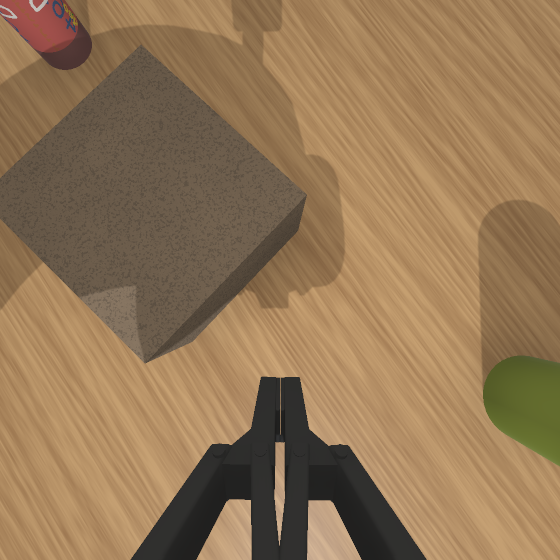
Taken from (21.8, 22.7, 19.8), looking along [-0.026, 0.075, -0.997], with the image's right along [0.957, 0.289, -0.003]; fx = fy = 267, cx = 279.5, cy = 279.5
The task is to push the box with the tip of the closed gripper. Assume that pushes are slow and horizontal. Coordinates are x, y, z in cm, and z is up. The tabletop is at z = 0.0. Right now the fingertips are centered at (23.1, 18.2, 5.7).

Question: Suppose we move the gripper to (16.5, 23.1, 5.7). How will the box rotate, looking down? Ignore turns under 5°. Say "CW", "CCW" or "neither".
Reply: neither

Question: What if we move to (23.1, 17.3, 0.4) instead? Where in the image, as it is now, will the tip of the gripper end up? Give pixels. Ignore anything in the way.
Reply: (276, 379)

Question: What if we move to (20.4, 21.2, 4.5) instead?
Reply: (248, 319)

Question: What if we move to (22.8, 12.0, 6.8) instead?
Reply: (233, 532)

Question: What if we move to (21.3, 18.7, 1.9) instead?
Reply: (256, 357)

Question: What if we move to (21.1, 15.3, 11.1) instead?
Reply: (189, 528)

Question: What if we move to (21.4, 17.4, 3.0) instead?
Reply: (249, 381)

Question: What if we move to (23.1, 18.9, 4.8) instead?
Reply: (283, 375)

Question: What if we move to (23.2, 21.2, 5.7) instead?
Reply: (298, 335)
